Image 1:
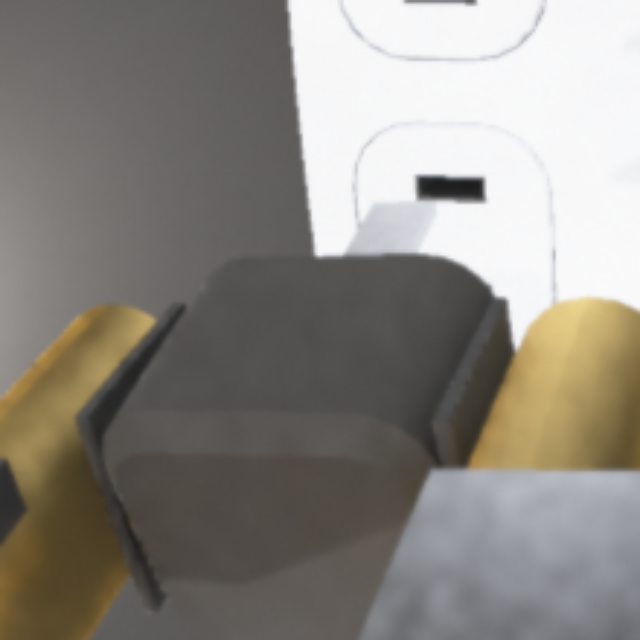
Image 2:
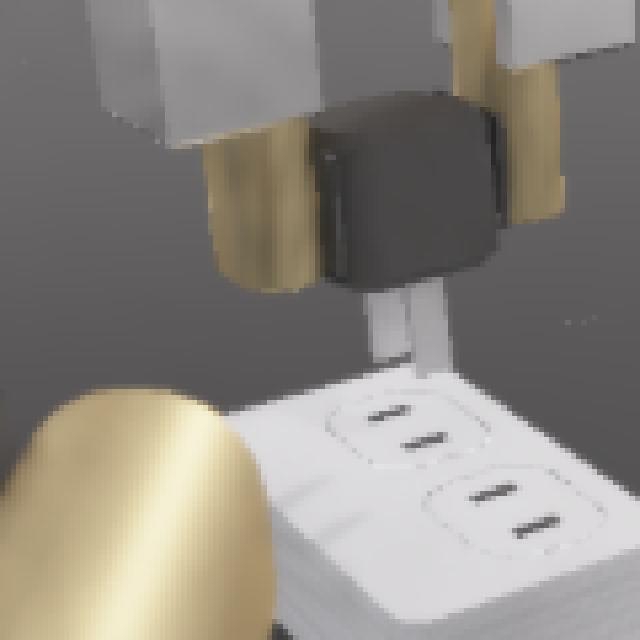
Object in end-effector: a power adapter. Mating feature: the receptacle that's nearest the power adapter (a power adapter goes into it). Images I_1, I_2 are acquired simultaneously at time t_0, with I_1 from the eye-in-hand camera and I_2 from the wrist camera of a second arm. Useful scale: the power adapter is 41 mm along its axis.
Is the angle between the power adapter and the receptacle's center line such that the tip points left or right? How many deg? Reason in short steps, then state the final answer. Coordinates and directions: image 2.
Tip at [412, 365]
30 mm back along its center line: [387, 181]
If it were straight, that would be at [397, 185]
The difference has a component of 9.6 px left
At about 6.61 px/mm, that's 9.6 / 6.61 = 1.5 mm
Its tail end leans asin(1.5 / 30) = 3° that way, so its tip points right
=> 3° right
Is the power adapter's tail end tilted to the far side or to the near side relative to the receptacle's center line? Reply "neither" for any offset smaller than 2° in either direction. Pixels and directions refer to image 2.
Far side
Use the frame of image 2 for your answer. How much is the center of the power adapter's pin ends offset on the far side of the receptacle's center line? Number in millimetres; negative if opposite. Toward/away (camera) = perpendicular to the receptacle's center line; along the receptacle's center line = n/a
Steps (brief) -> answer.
Image 2: tip at [412, 365], receptacle at [407, 427]
Image 1: tip at [417, 262], receptacle at [454, 243]
Let g be the gap along the axis, d the offset away from image 2's camera, and s the offset to the right in image 2
s ≈ 1.8 mm
In image 2 it looks 9.8 mm out along the axis: 0.9 g + 0.44 d = 9.8
In image 1 it looks 3.5 mm out along the axis: 0.5 g + 0.86 d + 0.09 s = 3.5
Solving: g = 12.6 mm, d = -3.4 mm
=> -3.4
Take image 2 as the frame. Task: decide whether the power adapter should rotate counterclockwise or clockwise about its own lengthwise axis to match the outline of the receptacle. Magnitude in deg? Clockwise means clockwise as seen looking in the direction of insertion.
4° clockwise
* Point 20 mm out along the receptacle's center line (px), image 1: [400, 335]
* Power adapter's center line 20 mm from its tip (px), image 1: [357, 388]
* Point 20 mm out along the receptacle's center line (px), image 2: [397, 314]
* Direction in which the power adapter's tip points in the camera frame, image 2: [0.08, 0.91, 0.40]
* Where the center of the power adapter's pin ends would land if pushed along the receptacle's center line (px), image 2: [418, 436]
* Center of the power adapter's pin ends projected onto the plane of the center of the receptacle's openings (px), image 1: [451, 209]
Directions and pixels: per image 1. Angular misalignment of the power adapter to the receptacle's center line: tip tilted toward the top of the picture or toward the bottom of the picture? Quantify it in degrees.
6° up
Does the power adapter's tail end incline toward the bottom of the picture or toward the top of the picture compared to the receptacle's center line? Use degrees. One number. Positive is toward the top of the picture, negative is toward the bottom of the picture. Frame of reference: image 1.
-6
